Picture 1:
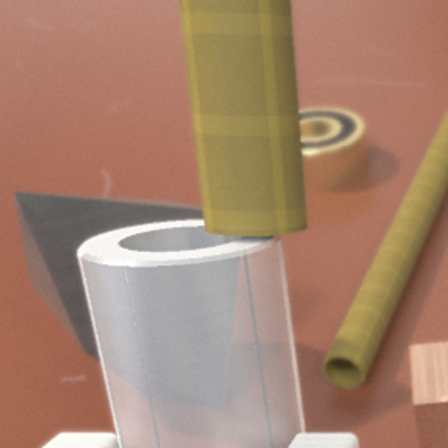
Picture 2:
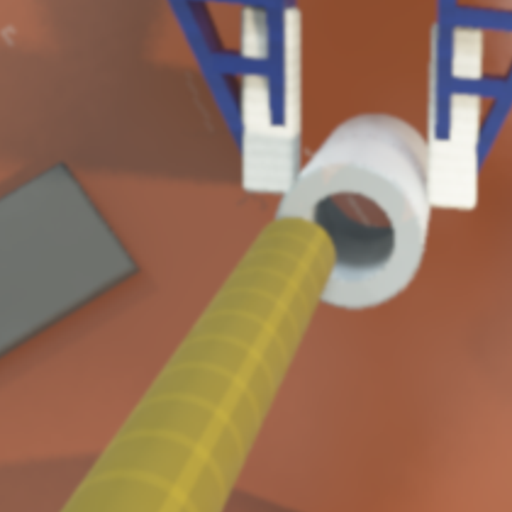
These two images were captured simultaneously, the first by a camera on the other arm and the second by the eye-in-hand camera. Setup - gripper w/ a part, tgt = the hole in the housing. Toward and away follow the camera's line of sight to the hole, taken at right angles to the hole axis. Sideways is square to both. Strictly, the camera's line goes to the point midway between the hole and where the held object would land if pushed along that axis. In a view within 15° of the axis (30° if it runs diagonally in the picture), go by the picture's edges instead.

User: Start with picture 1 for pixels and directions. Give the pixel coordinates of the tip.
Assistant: [257, 228]
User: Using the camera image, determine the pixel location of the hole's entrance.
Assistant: [181, 238]
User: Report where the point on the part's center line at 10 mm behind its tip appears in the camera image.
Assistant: [247, 121]
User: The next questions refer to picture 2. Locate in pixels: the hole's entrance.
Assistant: [349, 237]
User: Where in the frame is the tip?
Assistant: [295, 255]
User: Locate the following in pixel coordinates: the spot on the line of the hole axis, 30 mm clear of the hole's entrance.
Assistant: [328, 285]
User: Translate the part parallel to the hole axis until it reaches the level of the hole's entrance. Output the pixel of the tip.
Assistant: [296, 254]
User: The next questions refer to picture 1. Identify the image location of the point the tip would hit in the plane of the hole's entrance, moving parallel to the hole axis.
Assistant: [257, 232]
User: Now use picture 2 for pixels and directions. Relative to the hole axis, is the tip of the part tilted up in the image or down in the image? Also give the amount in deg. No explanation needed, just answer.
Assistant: 3° up
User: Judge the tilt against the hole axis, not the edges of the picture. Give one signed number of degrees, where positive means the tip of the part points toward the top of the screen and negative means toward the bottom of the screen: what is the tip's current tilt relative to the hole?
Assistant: 3
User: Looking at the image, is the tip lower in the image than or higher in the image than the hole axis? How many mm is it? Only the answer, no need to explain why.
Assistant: 2.0 mm lower
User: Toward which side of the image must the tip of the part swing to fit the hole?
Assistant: Left
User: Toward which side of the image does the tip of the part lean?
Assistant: Right
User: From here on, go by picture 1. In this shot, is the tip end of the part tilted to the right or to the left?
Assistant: It's tilted to the left.
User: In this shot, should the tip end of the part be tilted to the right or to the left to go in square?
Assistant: It should be tilted to the right.
